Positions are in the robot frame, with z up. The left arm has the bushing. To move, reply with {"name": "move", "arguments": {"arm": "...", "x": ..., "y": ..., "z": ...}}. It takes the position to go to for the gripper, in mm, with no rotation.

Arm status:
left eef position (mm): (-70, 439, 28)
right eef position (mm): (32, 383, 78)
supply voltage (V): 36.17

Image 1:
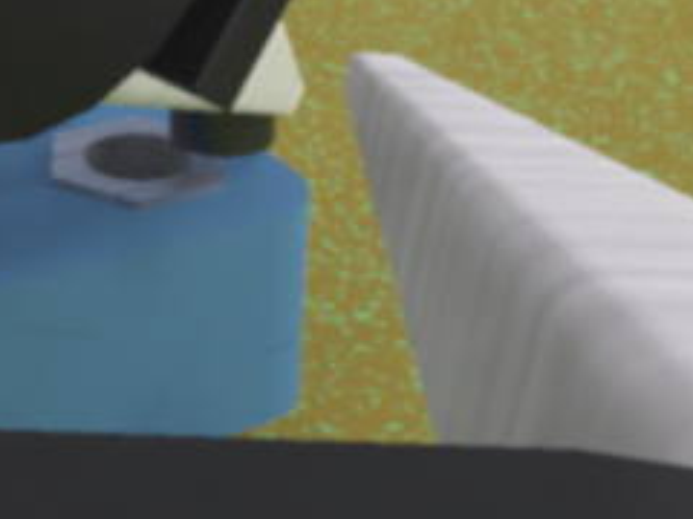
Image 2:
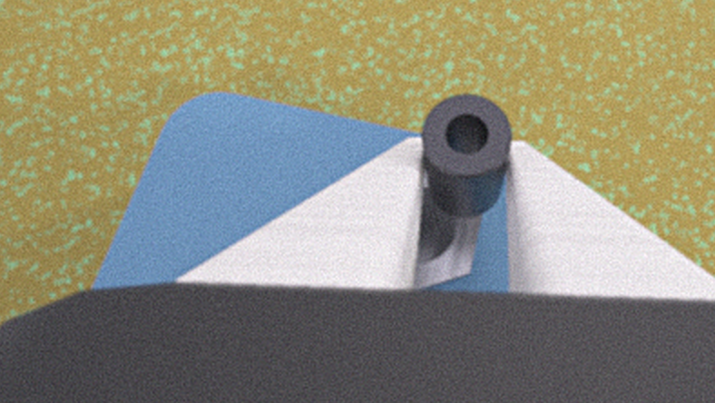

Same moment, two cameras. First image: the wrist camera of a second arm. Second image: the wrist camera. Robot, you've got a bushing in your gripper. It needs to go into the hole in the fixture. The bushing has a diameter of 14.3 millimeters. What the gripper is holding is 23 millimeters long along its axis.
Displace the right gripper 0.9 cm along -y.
{"name": "move", "arguments": {"arm": "right", "x": 32, "y": 374, "z": 78}}
